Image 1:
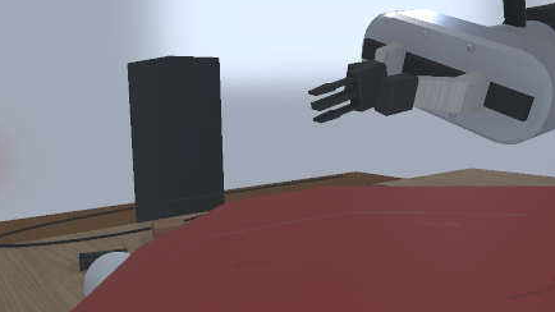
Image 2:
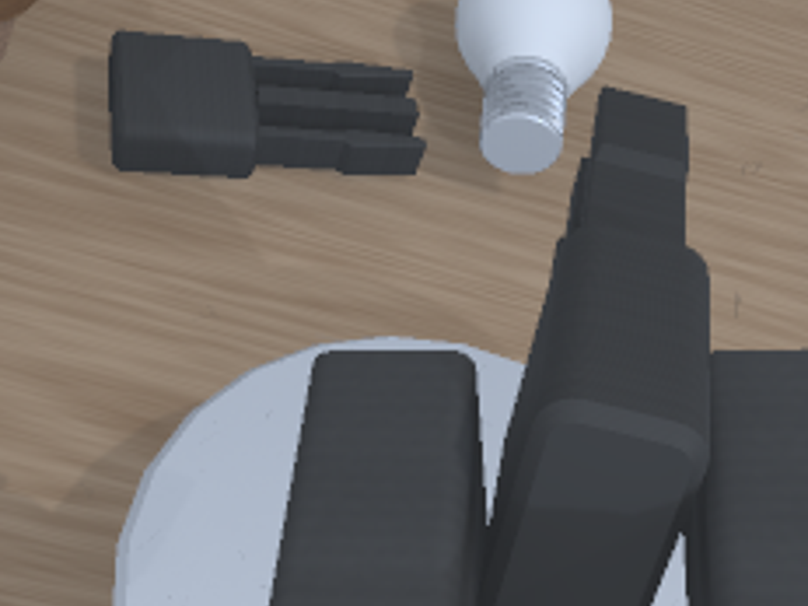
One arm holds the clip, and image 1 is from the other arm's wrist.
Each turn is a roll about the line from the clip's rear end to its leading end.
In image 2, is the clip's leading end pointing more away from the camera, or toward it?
away

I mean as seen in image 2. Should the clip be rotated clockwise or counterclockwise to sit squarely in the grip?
counterclockwise
